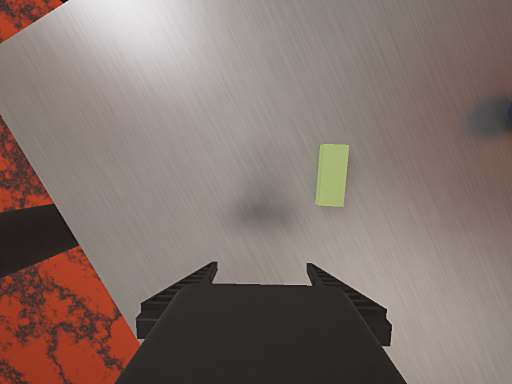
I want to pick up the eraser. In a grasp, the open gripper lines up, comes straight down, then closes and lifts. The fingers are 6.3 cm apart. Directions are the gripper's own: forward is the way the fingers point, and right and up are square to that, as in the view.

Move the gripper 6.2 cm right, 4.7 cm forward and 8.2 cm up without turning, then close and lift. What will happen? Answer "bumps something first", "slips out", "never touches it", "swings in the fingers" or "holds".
holds
